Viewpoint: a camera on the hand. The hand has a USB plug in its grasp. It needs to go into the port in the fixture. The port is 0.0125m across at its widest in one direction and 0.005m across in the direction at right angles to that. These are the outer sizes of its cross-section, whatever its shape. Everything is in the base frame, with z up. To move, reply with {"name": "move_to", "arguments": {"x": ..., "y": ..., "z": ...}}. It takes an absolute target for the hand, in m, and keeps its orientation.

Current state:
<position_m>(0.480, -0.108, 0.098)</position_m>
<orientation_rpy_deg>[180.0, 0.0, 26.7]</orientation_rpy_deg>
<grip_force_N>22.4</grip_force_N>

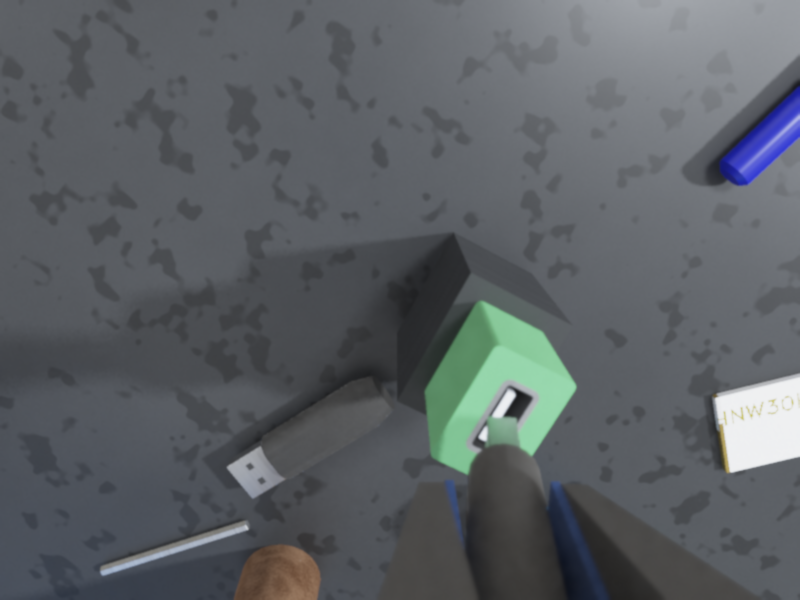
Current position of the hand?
(0.480, -0.108, 0.098)
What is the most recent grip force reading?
22.4 N
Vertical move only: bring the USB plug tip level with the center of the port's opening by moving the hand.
{"name": "move_to", "arguments": {"x": 0.480, "y": -0.108, "z": 0.090}}
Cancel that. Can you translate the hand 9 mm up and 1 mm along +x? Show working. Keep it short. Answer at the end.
Now at (0.480, -0.108, 0.098)
Move by (0.001, 0.000, 0.009)
x: 0.480 + 0.001 = 0.481
y: -0.108 + 0.000 = -0.108
z: 0.098 + 0.009 = 0.107
So: {"name": "move_to", "arguments": {"x": 0.481, "y": -0.108, "z": 0.107}}
